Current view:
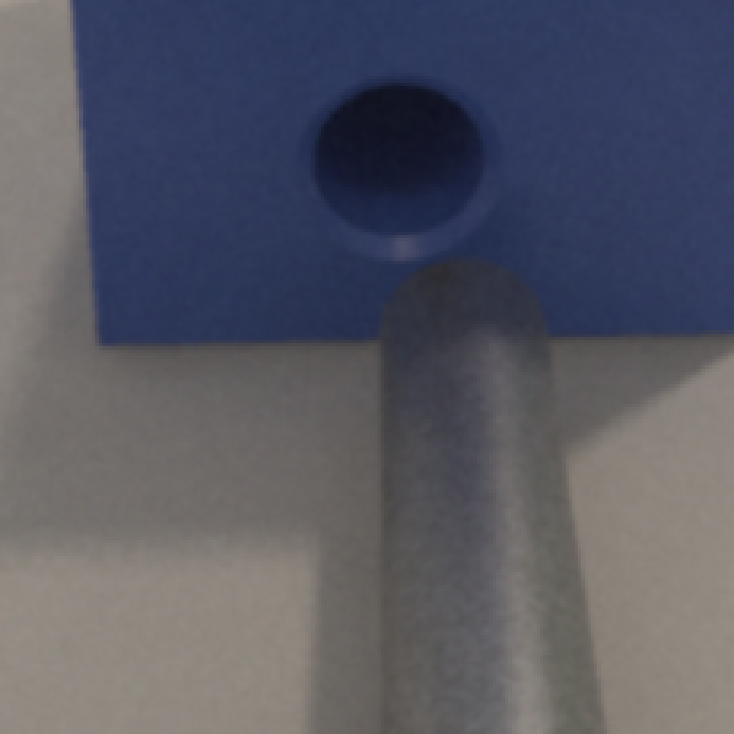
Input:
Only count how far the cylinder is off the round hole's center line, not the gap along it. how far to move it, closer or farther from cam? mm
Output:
closer, 9.3 mm
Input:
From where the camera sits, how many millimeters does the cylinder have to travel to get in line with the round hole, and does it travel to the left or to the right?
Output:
2.9 mm, to the left
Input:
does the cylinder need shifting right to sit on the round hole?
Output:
no
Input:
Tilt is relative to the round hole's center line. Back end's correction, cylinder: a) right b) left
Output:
a
